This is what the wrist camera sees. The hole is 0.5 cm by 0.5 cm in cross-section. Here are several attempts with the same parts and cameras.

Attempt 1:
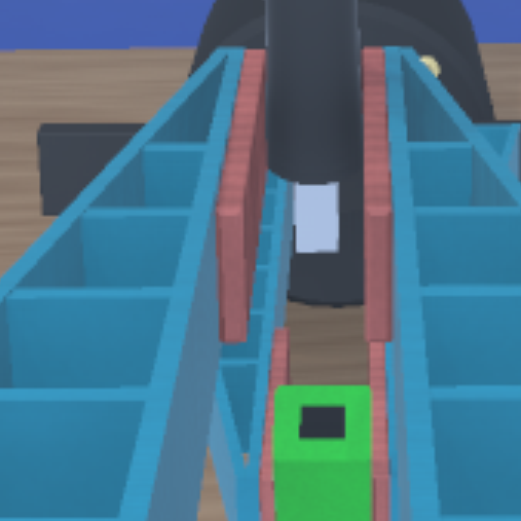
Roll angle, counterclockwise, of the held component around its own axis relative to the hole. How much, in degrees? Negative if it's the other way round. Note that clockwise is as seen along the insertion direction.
0
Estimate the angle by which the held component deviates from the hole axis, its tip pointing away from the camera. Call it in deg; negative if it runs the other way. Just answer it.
0
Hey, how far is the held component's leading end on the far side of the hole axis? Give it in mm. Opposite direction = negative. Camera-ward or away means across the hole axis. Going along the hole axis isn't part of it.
0.0
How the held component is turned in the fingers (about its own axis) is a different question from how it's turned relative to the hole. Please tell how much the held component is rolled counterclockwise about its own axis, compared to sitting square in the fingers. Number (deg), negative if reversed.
0
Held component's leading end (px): [317, 238]
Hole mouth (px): [322, 422]
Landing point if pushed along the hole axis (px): [322, 422]
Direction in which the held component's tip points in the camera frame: [0.01, 0.82, 0.57]
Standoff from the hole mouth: 28.5 mm

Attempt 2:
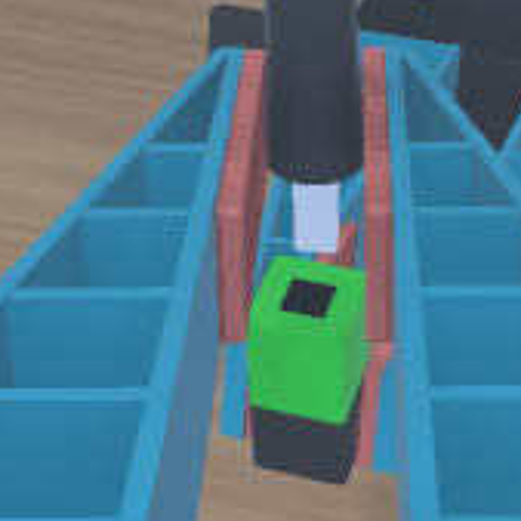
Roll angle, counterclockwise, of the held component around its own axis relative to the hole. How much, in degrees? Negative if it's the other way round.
14
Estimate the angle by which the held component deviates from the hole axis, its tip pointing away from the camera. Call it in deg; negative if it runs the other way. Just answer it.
0
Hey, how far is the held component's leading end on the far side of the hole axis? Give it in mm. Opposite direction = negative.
-0.5
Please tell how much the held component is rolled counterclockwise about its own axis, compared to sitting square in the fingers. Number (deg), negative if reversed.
-2
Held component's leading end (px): [317, 238]
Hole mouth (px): [308, 297]
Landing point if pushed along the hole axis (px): [319, 300]
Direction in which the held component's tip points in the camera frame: [0.01, 0.82, 0.57]
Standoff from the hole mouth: 9.2 mm
